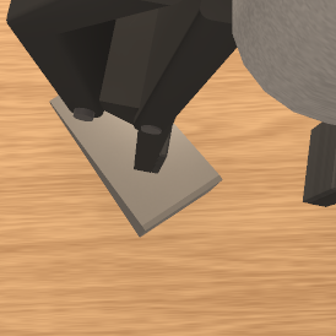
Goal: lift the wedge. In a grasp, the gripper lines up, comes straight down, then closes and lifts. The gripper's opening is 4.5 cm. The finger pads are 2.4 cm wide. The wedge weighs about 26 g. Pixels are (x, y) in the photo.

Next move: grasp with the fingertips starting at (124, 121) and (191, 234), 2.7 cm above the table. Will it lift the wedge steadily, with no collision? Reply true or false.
false
